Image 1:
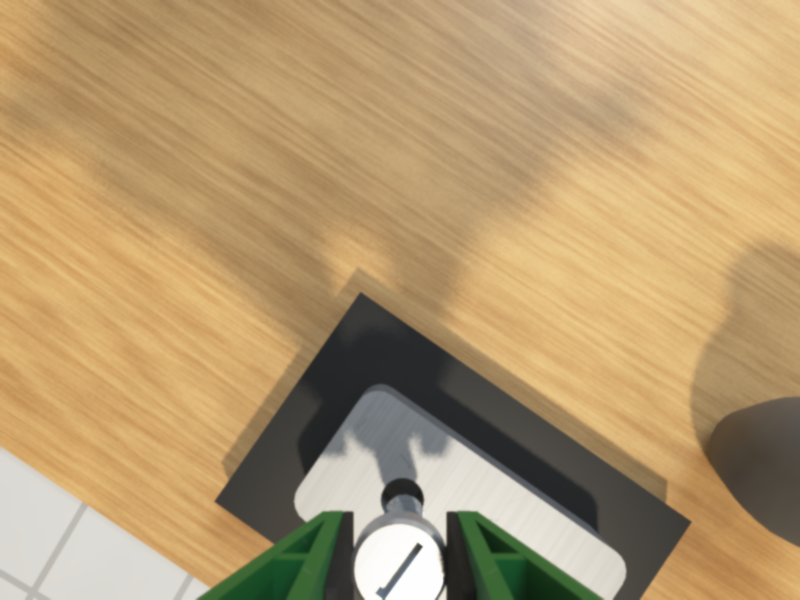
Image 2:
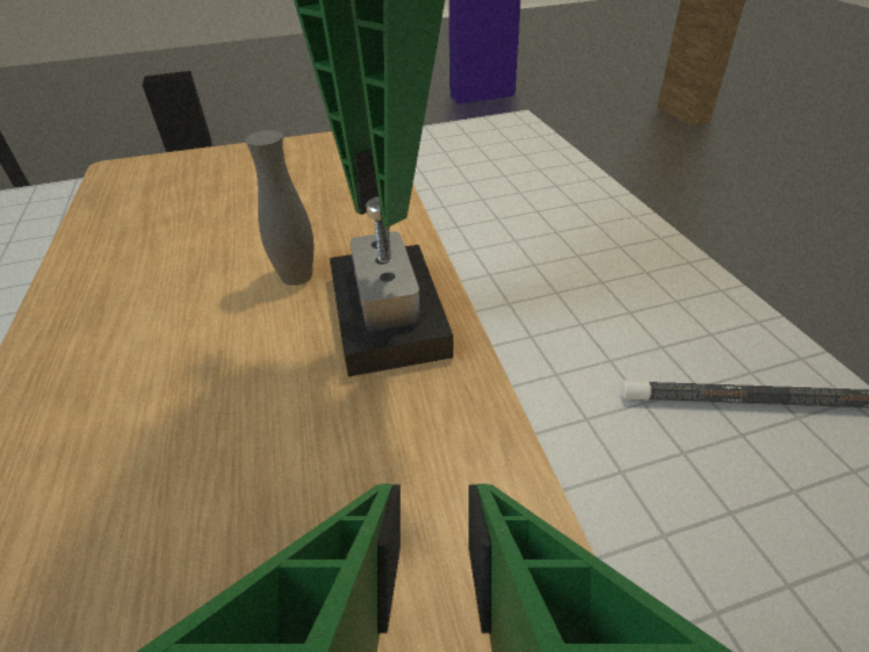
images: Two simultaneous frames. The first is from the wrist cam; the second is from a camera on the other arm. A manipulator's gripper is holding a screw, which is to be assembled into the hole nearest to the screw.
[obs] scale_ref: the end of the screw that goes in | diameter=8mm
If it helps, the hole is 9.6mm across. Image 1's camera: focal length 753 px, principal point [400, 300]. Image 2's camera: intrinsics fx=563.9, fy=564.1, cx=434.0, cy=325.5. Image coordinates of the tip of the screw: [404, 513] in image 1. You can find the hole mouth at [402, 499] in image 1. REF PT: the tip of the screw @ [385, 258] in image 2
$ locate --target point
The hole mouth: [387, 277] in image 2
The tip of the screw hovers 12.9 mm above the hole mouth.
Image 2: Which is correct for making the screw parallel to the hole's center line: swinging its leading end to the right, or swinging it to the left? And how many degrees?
right, 1°

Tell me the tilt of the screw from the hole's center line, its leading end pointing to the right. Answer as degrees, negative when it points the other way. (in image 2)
-1

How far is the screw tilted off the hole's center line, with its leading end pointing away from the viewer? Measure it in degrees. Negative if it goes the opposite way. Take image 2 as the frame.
1

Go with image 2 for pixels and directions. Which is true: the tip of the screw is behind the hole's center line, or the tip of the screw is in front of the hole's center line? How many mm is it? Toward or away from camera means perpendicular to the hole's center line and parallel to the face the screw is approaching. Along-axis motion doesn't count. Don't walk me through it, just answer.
0 mm
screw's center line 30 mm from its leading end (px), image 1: [400, 558]
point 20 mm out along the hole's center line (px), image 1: [402, 522]
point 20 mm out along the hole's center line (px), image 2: [384, 248]
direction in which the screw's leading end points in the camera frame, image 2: [0.01, 0.75, 0.67]
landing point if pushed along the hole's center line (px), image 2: [386, 276]
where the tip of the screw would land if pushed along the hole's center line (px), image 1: [404, 499]
